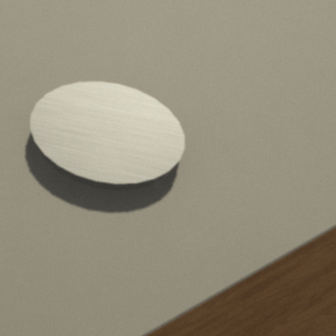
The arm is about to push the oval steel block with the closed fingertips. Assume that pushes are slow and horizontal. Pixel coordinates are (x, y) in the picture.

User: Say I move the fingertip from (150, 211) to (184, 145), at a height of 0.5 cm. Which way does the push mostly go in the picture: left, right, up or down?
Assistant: up

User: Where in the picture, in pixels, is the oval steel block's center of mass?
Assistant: (106, 136)

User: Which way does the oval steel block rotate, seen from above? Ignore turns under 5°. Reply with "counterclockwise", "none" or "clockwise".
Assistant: counterclockwise
